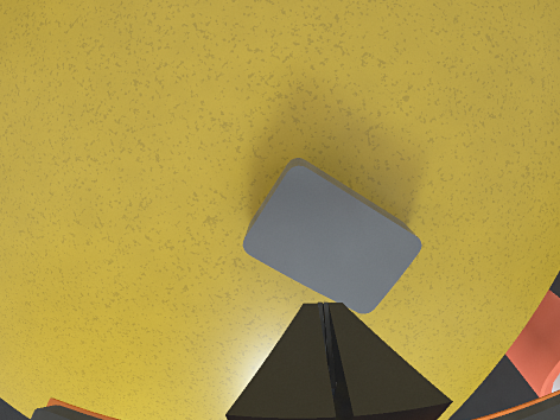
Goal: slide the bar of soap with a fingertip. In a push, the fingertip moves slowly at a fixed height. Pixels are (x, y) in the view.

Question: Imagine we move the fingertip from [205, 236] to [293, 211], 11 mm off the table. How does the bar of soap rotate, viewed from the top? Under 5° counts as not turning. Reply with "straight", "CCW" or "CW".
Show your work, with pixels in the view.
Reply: In the view, it goes mostly right.
The center of mass is at [332, 238].
The push's line passes above the center of mass.
Pushing right, above the center of mass, turns it clockwise.
Answer: CW
